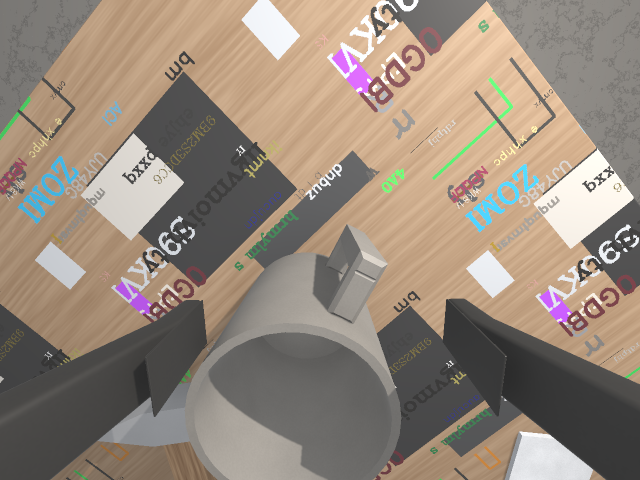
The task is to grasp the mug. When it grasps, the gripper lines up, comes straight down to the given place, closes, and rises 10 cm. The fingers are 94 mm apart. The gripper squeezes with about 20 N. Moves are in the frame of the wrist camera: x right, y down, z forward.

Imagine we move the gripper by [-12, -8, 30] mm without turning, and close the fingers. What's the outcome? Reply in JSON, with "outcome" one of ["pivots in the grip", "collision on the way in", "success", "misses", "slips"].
{"outcome": "success"}

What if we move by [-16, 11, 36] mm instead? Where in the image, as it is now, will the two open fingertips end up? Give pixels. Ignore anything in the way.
[202, 323] and [383, 322]

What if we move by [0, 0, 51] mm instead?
[240, 296] and [406, 295]

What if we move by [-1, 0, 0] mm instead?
[203, 322] and [442, 320]

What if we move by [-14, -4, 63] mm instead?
[222, 287] and [377, 286]
